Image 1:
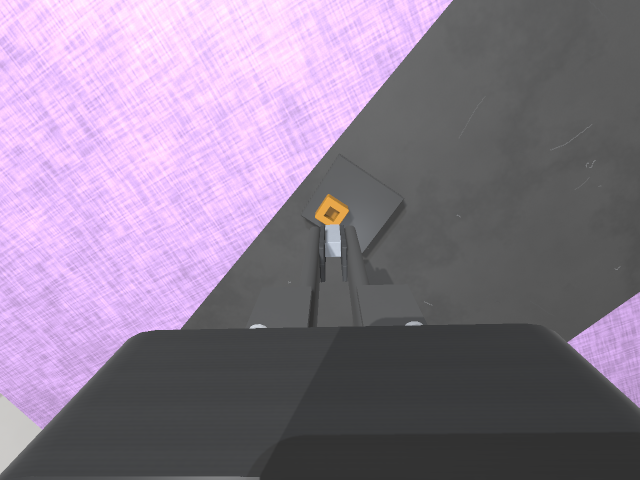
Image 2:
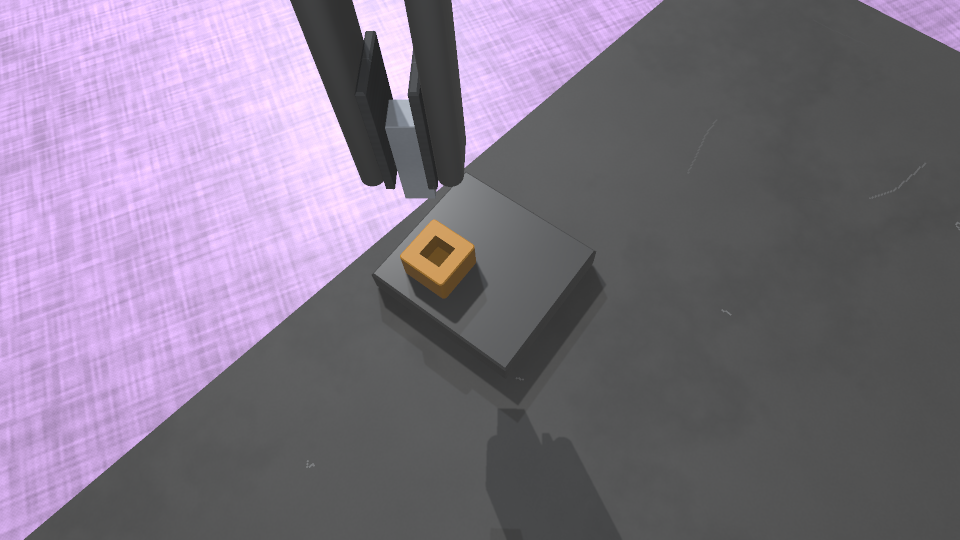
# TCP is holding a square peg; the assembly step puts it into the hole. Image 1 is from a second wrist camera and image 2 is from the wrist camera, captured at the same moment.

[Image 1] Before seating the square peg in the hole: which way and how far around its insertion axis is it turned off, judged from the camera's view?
counterclockwise 35.2°
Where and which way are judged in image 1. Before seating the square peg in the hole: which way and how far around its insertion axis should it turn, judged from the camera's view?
clockwise 35.2°
